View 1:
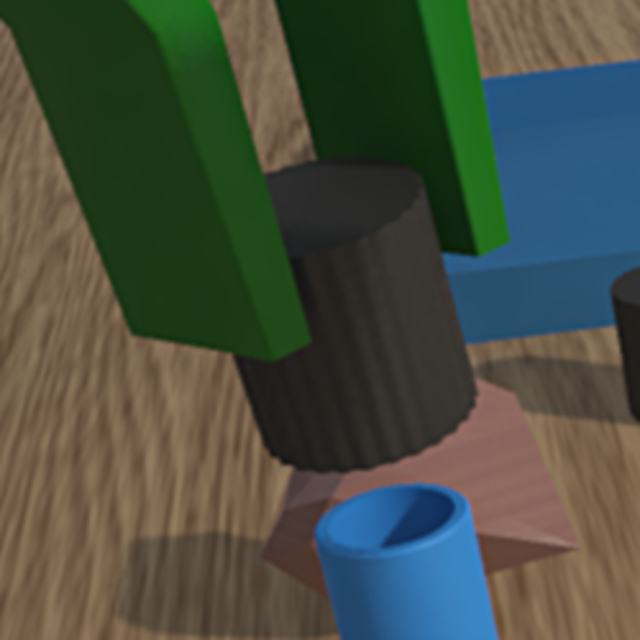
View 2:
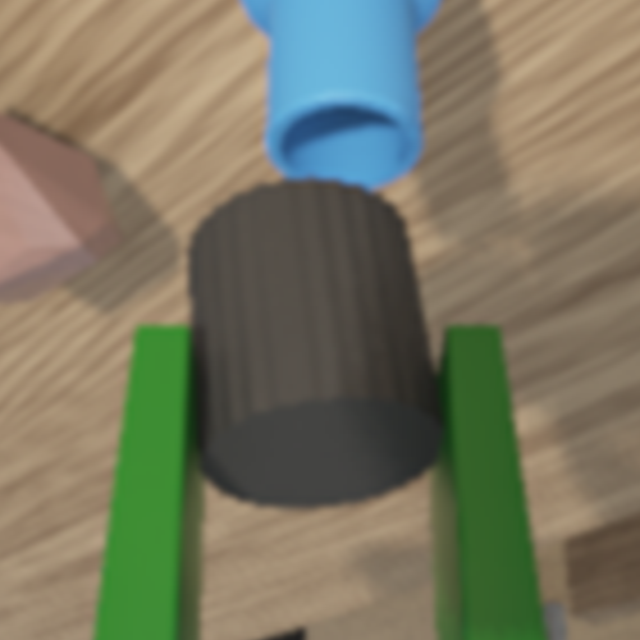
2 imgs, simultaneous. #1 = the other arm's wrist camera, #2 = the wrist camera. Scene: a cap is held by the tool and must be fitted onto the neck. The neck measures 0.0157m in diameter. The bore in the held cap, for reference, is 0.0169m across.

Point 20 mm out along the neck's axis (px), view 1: (348, 334)
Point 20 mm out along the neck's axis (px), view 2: (347, 320)
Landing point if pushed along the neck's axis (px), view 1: (387, 488)
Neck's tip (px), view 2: (344, 147)
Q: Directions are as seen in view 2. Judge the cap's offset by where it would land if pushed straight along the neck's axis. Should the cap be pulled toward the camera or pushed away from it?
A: pulled
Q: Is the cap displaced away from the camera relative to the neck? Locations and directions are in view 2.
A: Yes
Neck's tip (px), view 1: (391, 517)
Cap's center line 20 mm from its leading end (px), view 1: (316, 236)
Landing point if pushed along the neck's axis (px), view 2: (298, 179)
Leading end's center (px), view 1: (370, 413)
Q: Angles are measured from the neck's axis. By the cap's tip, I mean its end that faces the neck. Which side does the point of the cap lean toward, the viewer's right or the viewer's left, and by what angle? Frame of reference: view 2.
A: The viewer's left, 6°
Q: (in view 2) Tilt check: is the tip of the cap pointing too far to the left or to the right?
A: left
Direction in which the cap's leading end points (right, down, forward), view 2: [-0.11, -0.79, 0.60]
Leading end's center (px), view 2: (298, 248)
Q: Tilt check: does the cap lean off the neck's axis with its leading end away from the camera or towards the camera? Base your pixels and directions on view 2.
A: Away
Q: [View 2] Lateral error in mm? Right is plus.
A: -5 mm
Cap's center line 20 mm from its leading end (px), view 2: (320, 426)
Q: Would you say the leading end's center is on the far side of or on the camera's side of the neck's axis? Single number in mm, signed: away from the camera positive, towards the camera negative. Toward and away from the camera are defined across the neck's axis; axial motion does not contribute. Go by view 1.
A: +7
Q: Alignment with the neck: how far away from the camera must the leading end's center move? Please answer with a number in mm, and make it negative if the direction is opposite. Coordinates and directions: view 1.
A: -7
